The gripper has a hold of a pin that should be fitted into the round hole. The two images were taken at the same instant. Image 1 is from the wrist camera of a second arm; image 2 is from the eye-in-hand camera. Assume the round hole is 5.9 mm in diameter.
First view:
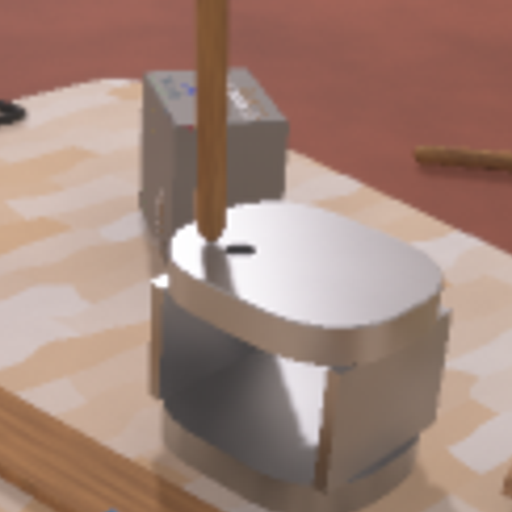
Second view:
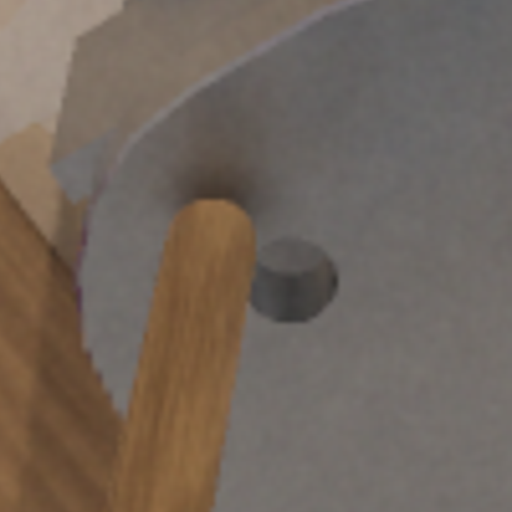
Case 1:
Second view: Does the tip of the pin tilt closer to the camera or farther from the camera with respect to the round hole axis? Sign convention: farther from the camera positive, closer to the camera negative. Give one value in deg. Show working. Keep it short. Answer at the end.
Tip at (215, 221)
20 mm back along its center line: (179, 405)
If it were straight, that would be at (207, 361)
The difference has a component of 47.3 px farther from the camera
At about 16.13 px/mm, that's 47.3 / 16.13 = 2.9 mm
Its back end leans asin(2.9 / 20) = 8° that way, so its tip points closer to the camera
Answer: -8

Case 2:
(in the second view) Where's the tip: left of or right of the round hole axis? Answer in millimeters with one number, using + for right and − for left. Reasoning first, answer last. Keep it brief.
Tip at (215, 221), round hole at (290, 281)
Gap along the axis ≈ 0.5 mm
Pushed straight in, it lands at (216, 217)
Its miss has a component of 75.9 px left
Scale that way ≈ 16.03 px/mm
Offset = 75.9 / 16.03 = 4.7 mm
Answer: -4.7

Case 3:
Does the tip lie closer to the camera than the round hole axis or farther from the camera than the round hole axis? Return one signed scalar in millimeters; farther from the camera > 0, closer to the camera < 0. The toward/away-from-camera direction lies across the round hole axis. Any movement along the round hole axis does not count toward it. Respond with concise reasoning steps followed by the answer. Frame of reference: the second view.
The second view: tip at (215, 221), round hole at (290, 281)
The first view: tip at (210, 238), round hole at (240, 249)
Let g be the gap along the axis, d the offset away from the second view's camera, and s the offset to the right in the second view
s ≈ -4.7 mm
In the second view it looks -3.7 mm out along the axis: 0.41 g + 0.91 d + 0.03 s = -3.7
In the first view it looks 1.7 mm out along the axis: 0.89 g - 0.43 d + 0.13 s = 1.7
Solving: g = 0.6 mm, d = -4.2 mm
Answer: -4.2
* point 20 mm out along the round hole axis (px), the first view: (246, 151)
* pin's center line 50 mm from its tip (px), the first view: (212, 1)
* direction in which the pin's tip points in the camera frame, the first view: [0.05, 0.79, 0.61]
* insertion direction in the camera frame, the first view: [0.00, 0.88, 0.47]
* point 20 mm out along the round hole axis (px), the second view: (290, 426)
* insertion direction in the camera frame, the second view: [0.06, -0.45, 0.89]
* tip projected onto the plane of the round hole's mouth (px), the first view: (210, 241)
